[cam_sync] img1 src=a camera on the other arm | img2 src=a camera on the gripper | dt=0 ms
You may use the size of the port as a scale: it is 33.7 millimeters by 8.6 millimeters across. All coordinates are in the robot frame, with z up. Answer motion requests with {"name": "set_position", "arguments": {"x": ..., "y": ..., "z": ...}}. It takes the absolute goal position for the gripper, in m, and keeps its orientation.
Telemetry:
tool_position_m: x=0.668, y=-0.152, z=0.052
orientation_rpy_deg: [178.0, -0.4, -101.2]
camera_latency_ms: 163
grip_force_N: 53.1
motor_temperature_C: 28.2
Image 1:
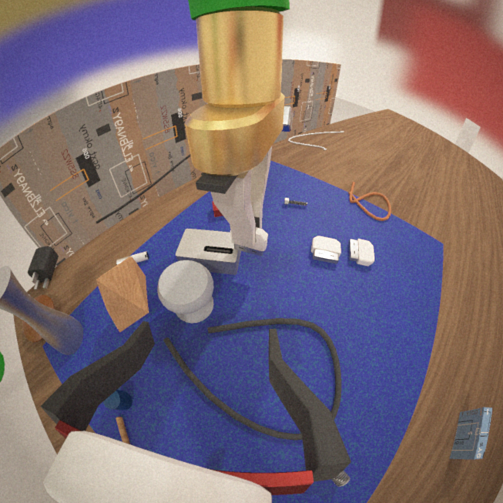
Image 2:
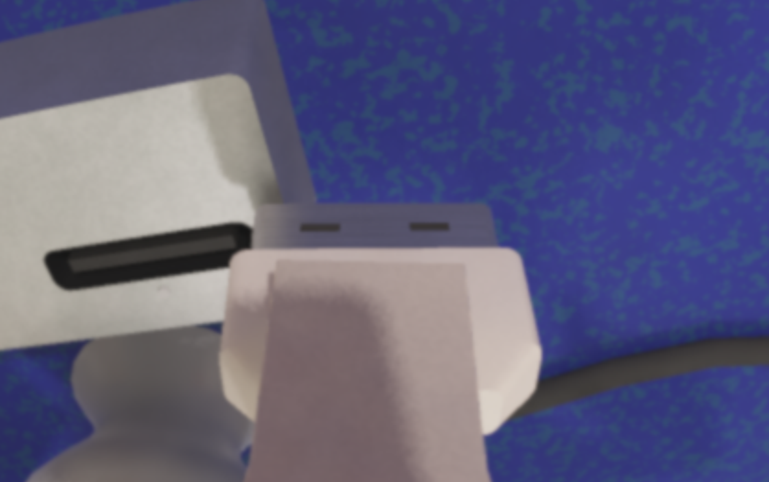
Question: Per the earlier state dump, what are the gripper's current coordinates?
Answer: x=0.668, y=-0.152, z=0.052
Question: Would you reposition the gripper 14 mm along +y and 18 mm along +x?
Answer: {"name": "set_position", "arguments": {"x": 0.686, "y": -0.138, "z": 0.052}}
